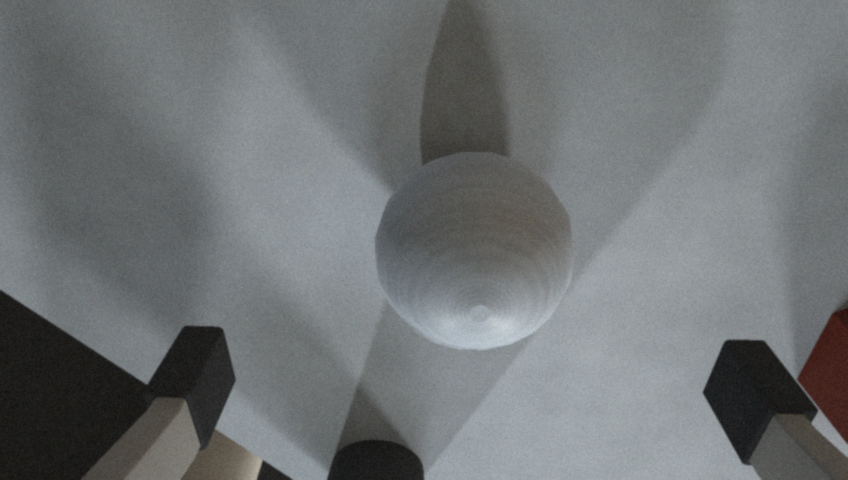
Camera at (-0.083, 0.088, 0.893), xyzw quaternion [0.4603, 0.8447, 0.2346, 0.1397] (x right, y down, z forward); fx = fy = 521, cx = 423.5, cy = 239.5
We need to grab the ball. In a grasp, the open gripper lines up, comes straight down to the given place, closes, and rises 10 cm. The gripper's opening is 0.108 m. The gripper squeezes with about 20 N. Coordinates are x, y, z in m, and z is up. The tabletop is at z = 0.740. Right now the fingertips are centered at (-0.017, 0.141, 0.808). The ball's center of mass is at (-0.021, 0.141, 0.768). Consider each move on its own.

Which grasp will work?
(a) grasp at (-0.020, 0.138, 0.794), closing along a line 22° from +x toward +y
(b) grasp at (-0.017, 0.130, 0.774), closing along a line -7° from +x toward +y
(b)
